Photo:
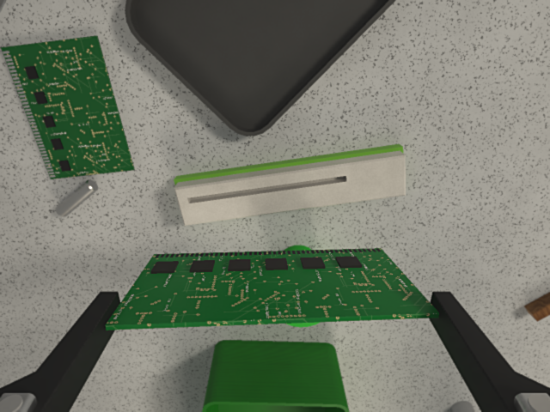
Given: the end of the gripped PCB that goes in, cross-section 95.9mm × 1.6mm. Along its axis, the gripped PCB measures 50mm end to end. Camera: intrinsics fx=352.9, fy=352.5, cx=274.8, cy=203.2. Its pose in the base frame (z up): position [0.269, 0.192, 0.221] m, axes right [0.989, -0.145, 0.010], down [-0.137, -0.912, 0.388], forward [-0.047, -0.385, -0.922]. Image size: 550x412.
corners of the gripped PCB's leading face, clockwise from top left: x=160, y=253, x=375, y=248, x=375, y=251, x=160, y=257
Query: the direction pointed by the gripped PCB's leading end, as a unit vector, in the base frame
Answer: [-0.07, -0.12, -0.99]
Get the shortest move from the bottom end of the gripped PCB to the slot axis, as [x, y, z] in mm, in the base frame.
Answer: [-2.0, 1.4, 0.0]
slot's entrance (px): x=266, y=189
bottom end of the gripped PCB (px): x=269, y=252
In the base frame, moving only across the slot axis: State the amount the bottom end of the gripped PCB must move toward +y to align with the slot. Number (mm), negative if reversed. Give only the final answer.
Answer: 1.4
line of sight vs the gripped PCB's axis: 23.3°
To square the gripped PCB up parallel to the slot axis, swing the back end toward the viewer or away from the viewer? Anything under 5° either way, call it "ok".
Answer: away
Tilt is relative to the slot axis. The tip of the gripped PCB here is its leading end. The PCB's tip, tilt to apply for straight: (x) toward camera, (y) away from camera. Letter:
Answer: x
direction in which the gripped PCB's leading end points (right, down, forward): [-0.06, -0.26, 0.96]
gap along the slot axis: 72.6 mm
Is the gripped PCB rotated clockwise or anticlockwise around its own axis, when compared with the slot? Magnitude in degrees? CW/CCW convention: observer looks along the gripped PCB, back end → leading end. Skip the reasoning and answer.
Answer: 8.3° clockwise
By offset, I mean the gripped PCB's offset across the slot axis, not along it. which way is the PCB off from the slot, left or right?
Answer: right
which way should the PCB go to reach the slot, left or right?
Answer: left
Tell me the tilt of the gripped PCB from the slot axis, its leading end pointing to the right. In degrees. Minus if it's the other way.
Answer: -2.5
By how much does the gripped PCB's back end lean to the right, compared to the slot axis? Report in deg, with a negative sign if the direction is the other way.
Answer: 2.5
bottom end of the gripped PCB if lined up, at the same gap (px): x=264, y=250
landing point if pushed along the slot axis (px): x=270, y=191
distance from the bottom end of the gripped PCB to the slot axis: 2.5 mm
